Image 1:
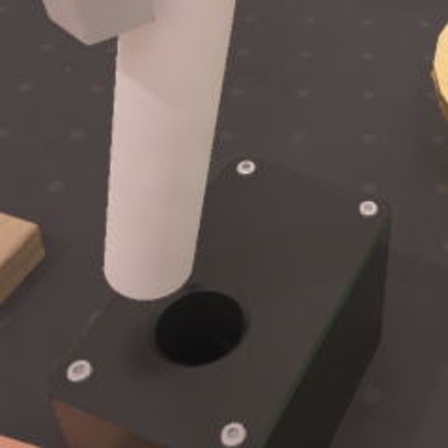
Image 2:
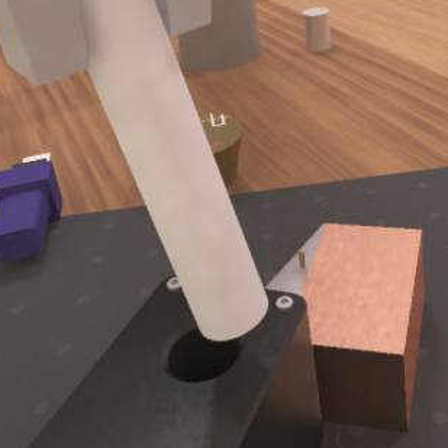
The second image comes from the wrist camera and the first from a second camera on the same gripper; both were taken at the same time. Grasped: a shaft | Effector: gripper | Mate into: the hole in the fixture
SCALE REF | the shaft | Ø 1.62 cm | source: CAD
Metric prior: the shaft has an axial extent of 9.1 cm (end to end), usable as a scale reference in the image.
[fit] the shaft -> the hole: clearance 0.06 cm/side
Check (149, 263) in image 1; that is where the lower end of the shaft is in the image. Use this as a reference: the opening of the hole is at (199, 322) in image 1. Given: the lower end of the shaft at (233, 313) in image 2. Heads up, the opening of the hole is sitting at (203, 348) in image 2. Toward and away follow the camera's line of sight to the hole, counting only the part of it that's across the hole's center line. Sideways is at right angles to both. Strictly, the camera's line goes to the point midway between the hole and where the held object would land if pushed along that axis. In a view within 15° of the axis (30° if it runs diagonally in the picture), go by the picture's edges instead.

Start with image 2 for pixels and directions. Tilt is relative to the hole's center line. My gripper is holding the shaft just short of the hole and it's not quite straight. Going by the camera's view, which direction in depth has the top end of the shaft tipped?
Away from the camera
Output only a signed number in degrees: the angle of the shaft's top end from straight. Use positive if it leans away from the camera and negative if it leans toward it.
5
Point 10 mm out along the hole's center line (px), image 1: (196, 290)
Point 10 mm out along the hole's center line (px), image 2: (196, 315)
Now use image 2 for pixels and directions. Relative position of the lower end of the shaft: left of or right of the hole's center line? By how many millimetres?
Right, 8.3 mm
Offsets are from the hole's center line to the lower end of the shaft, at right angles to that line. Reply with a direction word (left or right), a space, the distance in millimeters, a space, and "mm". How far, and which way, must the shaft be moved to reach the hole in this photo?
left 8.3 mm
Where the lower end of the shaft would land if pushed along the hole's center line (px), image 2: (241, 356)
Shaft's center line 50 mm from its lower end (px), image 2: (155, 119)
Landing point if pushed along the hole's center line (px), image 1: (156, 305)
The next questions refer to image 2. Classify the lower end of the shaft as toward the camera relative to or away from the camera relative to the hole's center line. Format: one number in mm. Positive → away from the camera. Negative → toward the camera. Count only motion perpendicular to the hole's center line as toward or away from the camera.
-5.9
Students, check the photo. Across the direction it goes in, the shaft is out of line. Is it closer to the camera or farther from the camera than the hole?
Closer
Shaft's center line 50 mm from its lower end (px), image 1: (170, 72)
